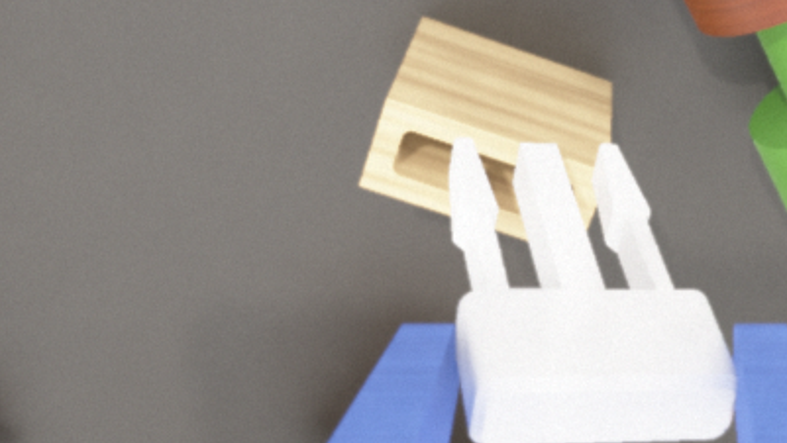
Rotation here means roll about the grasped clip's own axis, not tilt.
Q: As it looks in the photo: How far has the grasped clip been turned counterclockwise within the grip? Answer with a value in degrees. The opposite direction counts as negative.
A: -12
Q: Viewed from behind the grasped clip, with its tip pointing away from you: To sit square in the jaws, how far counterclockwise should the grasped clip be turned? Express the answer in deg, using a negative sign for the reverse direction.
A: 12
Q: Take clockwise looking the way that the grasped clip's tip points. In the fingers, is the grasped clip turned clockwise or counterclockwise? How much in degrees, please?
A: Clockwise, 12°
